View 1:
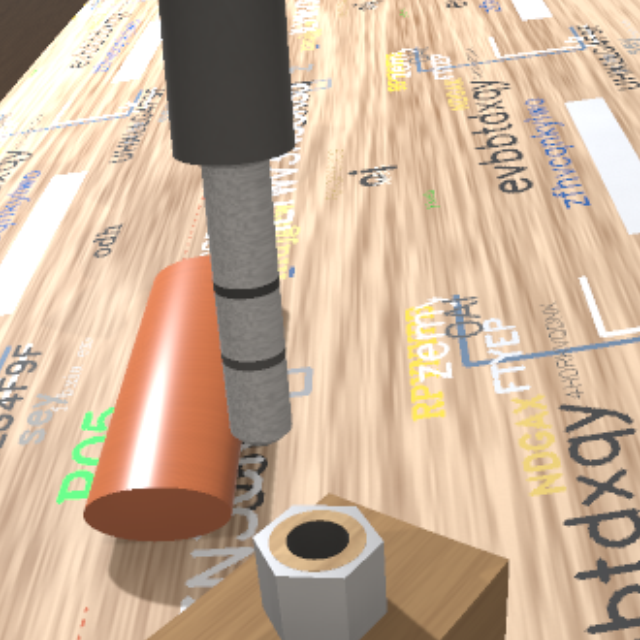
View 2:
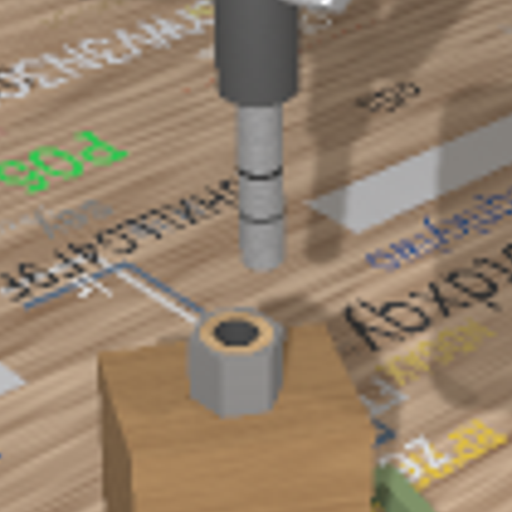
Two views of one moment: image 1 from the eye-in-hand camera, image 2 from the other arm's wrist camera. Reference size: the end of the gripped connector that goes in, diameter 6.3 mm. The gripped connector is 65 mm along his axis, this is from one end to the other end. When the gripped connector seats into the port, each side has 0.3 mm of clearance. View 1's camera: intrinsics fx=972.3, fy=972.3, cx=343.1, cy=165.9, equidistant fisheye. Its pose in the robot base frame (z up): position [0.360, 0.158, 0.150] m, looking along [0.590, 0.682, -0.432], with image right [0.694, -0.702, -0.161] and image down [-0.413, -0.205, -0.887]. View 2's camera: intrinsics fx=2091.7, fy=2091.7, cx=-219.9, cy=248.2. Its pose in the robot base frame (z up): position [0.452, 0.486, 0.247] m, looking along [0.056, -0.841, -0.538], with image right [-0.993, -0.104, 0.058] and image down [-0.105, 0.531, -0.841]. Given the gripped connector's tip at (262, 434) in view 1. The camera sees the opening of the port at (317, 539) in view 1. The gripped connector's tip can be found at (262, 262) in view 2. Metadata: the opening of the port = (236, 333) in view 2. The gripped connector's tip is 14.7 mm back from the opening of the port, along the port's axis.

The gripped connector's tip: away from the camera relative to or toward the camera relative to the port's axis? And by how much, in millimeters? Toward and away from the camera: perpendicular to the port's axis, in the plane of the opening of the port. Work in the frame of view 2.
Toward, 2.7 mm

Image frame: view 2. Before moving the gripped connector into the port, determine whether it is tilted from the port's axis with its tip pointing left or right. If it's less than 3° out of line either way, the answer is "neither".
neither

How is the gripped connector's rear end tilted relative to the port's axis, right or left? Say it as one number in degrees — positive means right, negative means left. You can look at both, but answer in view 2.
-2

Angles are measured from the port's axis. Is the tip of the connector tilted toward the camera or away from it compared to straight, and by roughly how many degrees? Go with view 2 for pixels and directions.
Away from the camera, 2°

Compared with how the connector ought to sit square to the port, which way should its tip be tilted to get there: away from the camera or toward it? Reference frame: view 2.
Toward it

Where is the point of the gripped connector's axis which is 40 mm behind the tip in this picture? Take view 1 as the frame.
(224, 41)

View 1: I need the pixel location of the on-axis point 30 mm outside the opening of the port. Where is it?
(295, 296)

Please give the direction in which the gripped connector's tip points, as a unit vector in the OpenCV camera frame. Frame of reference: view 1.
[0.06, 0.96, 0.26]

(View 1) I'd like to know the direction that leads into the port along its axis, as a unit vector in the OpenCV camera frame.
[0.06, 0.95, 0.30]

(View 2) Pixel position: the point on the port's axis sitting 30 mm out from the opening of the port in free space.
(236, 163)

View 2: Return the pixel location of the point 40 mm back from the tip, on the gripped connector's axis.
(256, 22)

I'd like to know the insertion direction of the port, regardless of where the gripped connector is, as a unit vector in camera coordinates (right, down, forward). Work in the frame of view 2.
[0.12, 0.83, 0.54]

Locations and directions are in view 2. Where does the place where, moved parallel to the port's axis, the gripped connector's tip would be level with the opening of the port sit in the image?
(262, 343)

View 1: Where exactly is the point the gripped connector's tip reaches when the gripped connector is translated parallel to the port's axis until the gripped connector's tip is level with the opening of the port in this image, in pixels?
(275, 543)
